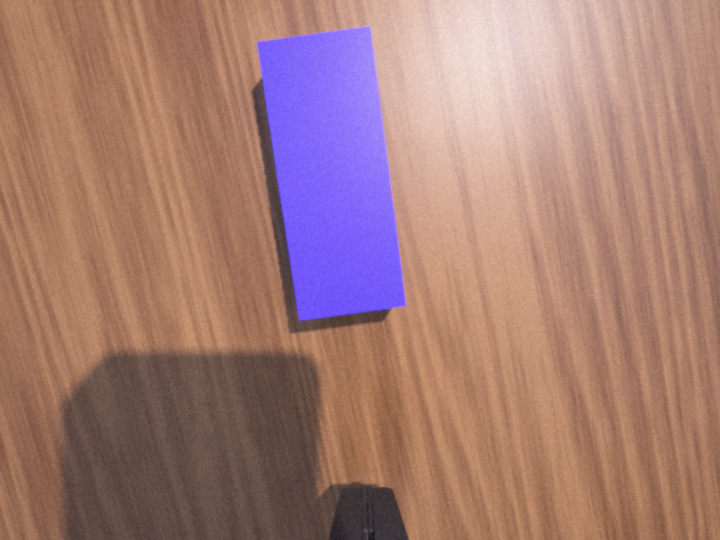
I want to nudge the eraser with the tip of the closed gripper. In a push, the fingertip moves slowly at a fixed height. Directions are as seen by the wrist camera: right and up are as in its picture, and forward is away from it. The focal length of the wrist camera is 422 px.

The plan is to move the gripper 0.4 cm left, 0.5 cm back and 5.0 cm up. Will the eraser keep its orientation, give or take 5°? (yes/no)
yes
